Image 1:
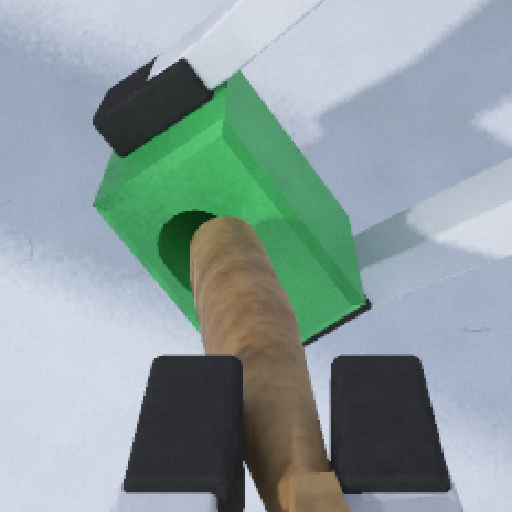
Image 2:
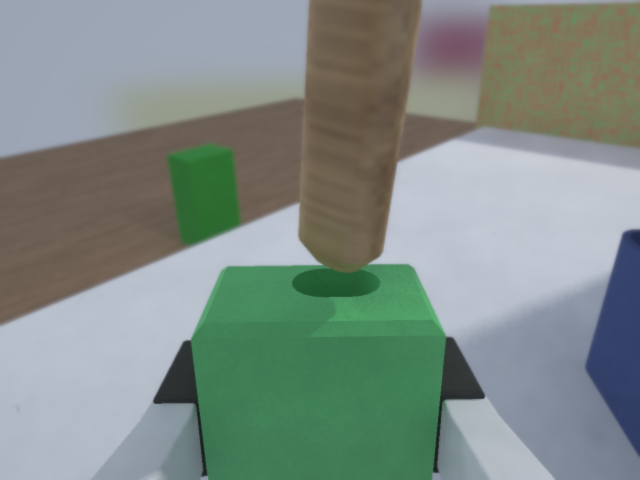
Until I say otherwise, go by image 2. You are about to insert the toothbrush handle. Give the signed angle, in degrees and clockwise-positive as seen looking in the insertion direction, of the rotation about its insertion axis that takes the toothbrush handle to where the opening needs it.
-34.7°
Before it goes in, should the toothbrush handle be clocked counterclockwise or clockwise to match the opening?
counterclockwise
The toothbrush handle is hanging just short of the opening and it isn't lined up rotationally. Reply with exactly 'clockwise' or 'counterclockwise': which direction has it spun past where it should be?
clockwise
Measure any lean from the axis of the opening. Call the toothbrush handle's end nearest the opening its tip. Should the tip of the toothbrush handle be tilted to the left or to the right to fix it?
The tip should be tilted to the right.
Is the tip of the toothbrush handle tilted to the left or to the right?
The tip is tilted to the left.
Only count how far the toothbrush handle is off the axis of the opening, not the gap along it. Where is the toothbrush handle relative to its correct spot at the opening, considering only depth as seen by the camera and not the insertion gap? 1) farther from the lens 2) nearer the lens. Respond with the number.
2
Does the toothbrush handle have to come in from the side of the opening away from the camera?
No
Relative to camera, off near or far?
Near
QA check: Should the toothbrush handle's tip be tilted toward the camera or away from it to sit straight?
The tip should be tilted 11.4° toward the camera.
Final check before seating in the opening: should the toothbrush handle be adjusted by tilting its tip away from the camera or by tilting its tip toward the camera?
It should be adjusted by tilting its tip 11.4° toward the camera.
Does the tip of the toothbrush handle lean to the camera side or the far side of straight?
It leans to the far side, by 11.4°.
